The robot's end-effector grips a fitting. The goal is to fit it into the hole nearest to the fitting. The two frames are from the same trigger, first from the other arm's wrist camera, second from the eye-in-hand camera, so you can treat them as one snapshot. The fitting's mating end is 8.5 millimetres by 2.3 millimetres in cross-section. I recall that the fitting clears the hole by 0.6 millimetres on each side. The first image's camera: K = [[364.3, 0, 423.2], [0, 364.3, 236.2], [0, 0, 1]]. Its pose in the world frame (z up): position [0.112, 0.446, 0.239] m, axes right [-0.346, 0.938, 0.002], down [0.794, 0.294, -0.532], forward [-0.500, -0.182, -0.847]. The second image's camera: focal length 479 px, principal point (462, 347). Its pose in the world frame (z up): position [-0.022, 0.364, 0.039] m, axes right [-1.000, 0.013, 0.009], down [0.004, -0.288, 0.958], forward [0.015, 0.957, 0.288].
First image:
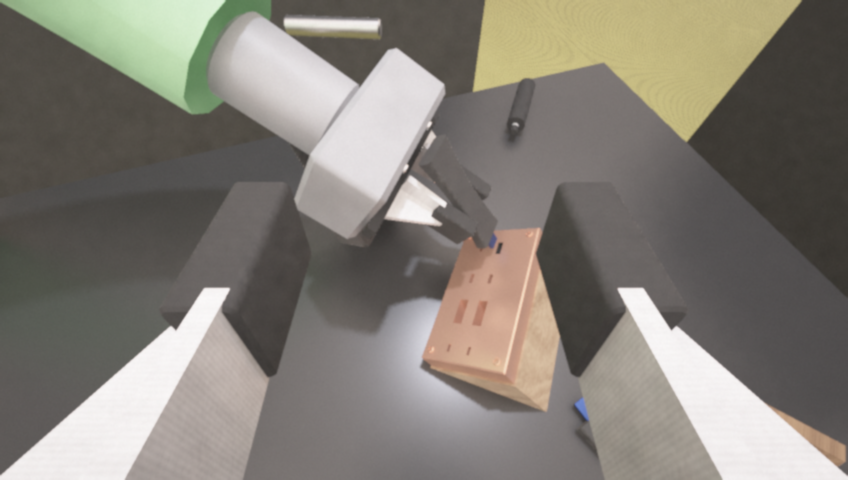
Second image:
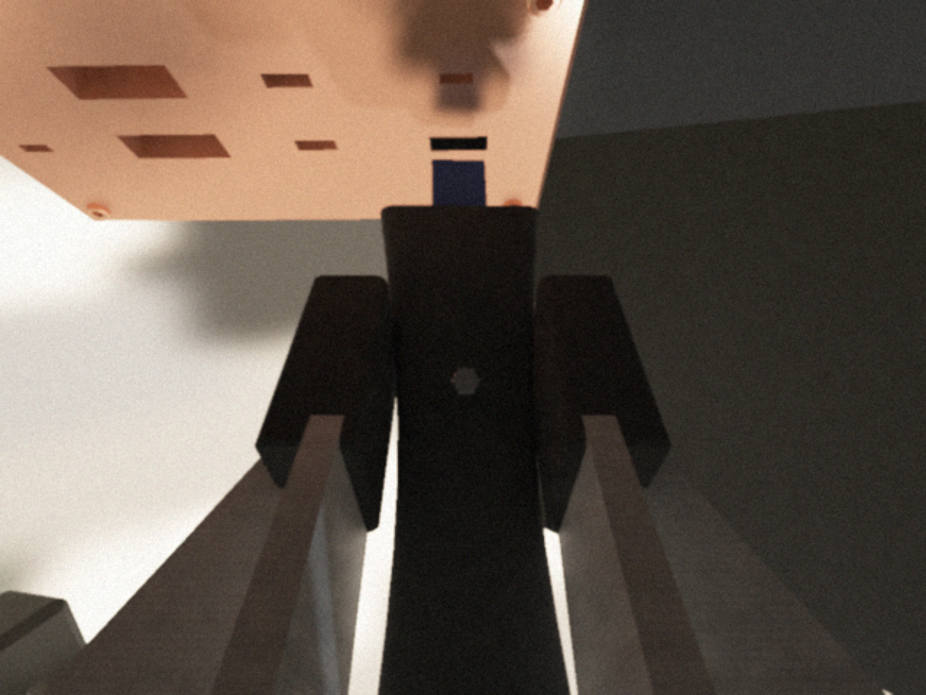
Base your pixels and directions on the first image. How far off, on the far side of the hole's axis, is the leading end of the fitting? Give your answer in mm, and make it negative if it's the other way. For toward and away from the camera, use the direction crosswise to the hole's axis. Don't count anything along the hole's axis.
1

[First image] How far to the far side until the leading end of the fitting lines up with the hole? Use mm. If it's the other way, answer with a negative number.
-1

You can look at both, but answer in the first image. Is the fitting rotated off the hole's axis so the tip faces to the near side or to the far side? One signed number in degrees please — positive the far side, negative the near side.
-2

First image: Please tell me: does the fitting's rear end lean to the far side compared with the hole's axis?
Yes

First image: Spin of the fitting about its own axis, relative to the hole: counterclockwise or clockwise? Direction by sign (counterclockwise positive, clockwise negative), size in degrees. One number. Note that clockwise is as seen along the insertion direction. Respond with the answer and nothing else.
-4

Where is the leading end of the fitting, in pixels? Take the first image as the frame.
(493, 243)

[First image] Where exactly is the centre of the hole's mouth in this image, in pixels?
(499, 248)

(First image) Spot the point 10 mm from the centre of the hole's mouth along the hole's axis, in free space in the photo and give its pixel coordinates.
(493, 239)

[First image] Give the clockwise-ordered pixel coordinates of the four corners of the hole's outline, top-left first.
(498, 242), (503, 242), (500, 254), (495, 254)

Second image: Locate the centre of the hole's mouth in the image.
(458, 143)

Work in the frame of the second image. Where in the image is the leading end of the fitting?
(457, 164)

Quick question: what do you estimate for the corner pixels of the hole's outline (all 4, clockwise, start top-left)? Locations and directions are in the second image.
(428, 136), (487, 136), (487, 150), (430, 151)

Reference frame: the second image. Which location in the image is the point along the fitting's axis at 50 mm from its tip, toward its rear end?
(467, 486)

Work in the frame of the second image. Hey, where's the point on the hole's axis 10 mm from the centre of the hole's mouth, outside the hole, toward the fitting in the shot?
(458, 195)

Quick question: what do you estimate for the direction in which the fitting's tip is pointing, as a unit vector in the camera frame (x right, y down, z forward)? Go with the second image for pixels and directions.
[-0.03, -0.95, 0.30]

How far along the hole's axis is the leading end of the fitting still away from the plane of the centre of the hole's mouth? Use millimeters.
5 mm

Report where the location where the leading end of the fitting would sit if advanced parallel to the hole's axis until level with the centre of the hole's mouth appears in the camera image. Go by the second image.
(458, 136)

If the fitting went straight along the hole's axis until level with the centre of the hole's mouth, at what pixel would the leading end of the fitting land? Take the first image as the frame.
(497, 248)
